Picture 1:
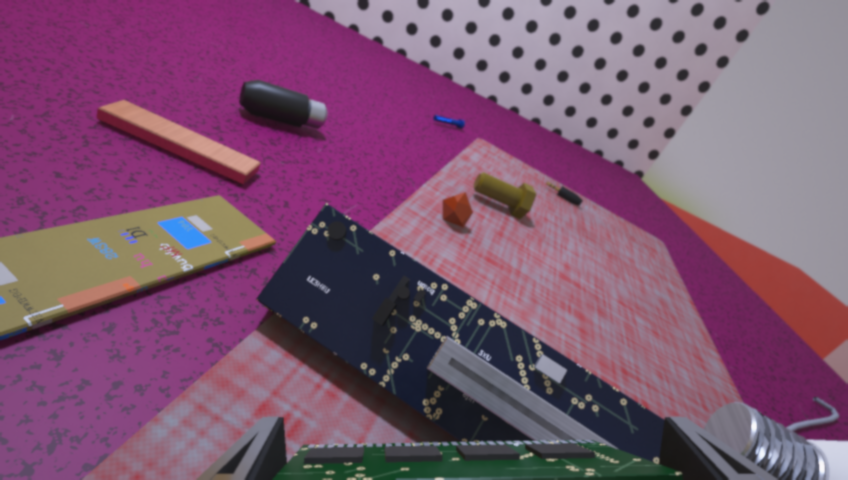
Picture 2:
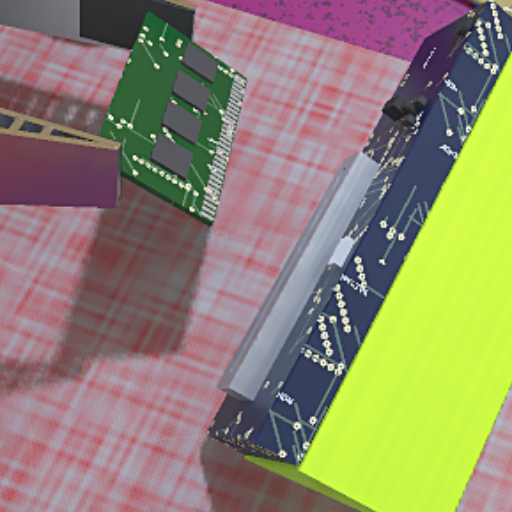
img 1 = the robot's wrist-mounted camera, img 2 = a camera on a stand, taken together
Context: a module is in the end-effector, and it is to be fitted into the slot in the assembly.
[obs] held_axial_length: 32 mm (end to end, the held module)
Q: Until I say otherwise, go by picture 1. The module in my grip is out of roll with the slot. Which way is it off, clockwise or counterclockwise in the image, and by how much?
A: Counterclockwise, by 33°.
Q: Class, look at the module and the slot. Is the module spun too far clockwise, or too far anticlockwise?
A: anticlockwise
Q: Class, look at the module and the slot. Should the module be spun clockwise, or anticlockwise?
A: clockwise
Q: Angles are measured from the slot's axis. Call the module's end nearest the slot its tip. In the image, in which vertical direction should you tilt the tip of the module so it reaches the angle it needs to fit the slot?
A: Up
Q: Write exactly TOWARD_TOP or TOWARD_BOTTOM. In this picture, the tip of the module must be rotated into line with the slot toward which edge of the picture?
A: TOWARD_TOP
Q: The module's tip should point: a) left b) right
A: b
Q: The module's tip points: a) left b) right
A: a
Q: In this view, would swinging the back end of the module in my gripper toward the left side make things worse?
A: No
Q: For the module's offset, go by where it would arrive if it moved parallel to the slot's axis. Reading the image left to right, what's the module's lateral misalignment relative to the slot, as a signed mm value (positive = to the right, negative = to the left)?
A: -27.9 mm
